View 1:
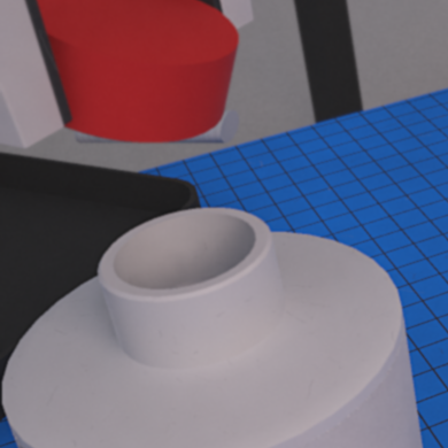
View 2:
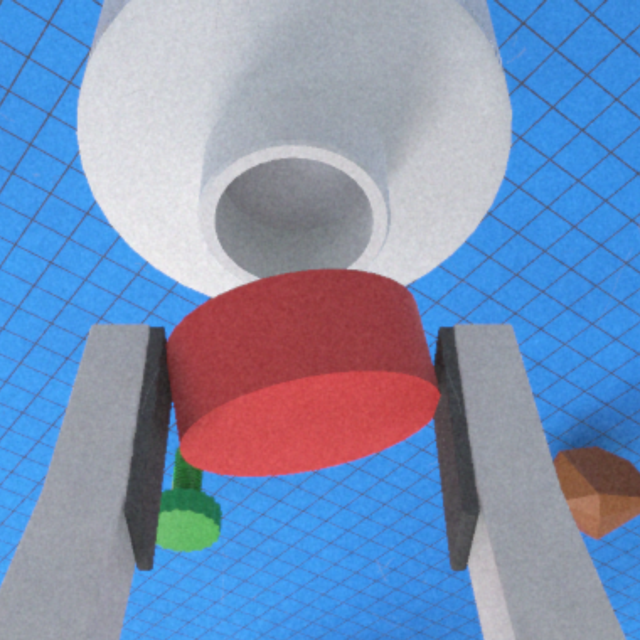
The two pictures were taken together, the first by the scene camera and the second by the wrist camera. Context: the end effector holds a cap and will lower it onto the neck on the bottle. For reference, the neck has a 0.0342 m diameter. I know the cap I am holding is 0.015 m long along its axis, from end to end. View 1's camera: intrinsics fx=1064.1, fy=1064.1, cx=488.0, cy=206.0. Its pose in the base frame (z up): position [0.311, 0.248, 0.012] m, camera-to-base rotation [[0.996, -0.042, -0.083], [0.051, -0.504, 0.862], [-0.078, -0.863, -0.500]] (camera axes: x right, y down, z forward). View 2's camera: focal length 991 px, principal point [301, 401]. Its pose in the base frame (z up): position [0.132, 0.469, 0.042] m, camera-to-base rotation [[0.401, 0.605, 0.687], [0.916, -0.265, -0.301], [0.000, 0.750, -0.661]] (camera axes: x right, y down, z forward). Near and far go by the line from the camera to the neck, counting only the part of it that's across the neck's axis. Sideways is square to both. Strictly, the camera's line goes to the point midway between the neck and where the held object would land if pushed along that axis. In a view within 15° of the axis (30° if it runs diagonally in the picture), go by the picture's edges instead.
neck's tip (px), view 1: [185, 249]
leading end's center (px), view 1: [120, 92]
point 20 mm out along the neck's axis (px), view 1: [162, 160]
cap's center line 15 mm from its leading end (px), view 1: [132, 18]
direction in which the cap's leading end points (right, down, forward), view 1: [-0.30, 0.84, 0.46]
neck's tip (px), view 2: [294, 224]
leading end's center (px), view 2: [292, 334]
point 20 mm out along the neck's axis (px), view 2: [293, 302]
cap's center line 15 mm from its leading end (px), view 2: [311, 426]
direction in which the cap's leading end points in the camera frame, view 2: [-0.19, -0.91, 0.37]
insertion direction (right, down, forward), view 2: [0.00, -0.75, 0.66]
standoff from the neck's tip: 33.5 mm
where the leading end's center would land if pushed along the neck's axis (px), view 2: [293, 197]
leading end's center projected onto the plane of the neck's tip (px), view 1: [162, 244]

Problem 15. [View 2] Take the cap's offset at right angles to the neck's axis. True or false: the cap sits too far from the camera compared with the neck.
False

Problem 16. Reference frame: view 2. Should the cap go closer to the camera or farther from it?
Farther

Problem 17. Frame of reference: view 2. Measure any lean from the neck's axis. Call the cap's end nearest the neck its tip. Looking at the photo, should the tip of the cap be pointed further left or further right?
It should be pointed further right.

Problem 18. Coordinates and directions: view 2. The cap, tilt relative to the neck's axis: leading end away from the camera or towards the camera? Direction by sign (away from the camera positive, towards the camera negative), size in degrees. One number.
-19

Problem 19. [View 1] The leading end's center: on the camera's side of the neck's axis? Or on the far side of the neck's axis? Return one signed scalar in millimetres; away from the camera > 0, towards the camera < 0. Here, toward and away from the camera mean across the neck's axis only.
4.4
